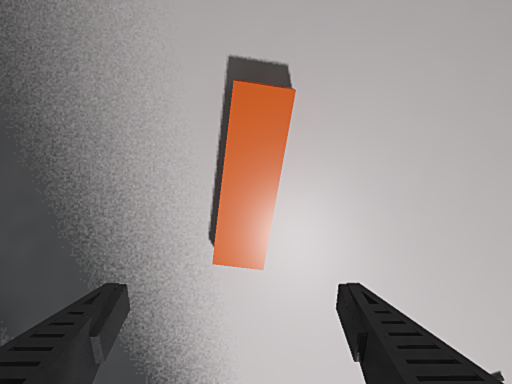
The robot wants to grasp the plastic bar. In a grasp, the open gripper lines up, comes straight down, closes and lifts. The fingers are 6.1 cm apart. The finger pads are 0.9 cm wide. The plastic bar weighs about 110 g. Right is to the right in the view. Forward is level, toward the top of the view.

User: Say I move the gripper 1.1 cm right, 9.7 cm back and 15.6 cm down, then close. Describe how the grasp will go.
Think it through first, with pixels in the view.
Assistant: Open fingertips: (221, 271) and (295, 271)
Their height above the table: 1.0 cm
Way in: clear.
Between the pads: nothing. They close 0.4 cm to the side of it.
Answer: The fingers miss it, and close on air.
